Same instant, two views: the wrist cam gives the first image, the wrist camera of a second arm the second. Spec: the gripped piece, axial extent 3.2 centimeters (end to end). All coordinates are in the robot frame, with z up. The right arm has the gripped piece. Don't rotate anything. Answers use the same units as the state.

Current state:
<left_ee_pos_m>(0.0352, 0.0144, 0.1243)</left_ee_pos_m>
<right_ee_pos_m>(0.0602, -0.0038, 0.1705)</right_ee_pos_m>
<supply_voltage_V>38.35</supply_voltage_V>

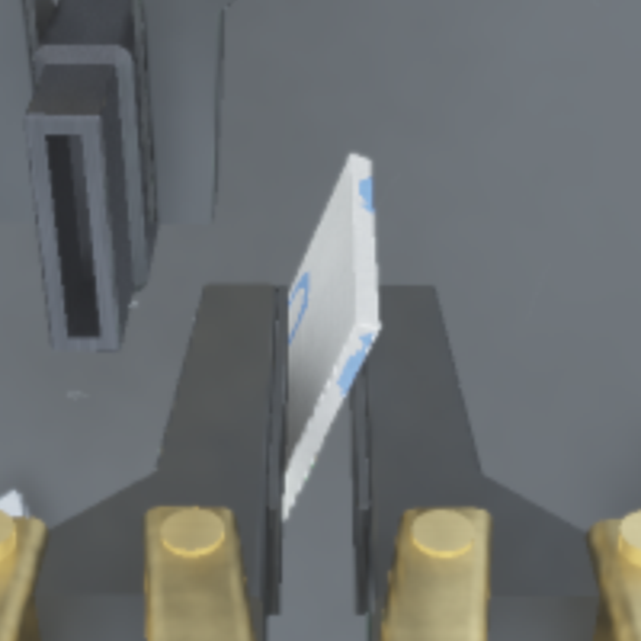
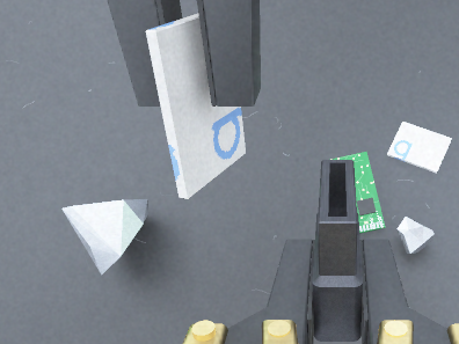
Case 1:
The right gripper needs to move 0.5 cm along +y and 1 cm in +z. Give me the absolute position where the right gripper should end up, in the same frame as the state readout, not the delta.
(0.0602, 0.0012, 0.1805)
